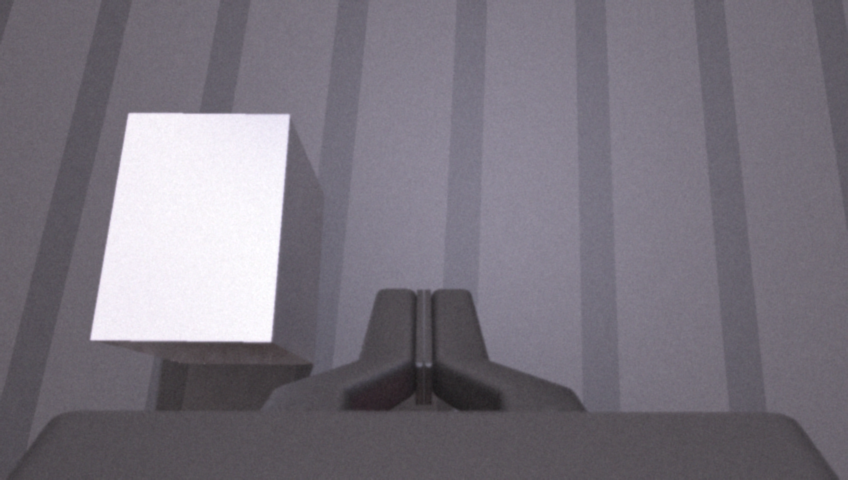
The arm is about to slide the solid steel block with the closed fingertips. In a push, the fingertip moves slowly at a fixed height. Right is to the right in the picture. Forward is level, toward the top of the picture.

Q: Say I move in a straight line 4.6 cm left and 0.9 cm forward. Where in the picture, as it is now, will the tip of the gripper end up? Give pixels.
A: [221, 270]

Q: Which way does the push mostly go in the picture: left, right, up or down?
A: left

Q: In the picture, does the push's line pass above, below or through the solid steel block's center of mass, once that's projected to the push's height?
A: Below it

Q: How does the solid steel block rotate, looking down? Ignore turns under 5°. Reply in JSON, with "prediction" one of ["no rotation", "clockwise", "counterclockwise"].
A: {"prediction": "clockwise"}

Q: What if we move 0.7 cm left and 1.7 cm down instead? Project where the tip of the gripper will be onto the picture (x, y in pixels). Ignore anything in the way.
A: [394, 320]

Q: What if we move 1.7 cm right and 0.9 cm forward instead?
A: [498, 269]

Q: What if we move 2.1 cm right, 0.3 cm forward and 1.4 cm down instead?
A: [510, 305]

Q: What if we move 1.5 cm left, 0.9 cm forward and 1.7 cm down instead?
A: [366, 286]
